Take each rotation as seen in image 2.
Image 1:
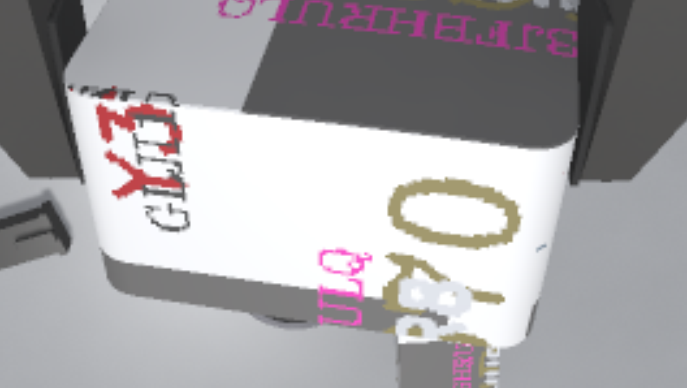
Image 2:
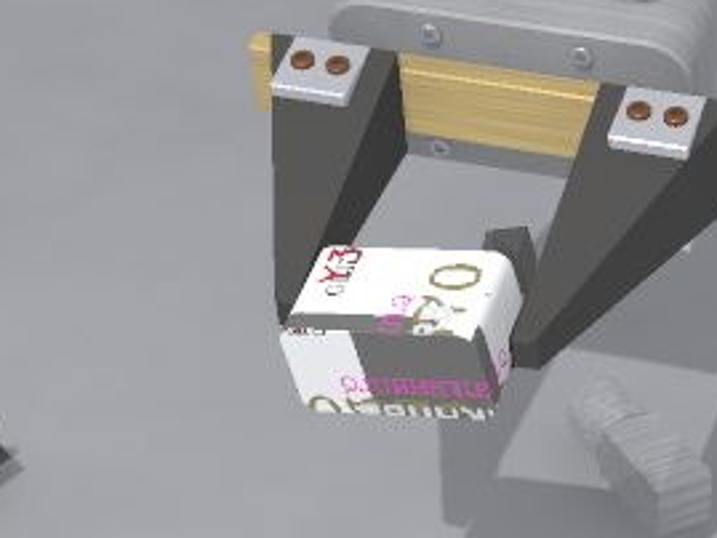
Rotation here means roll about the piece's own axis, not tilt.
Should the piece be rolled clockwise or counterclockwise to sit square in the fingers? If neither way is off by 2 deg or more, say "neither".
Clockwise
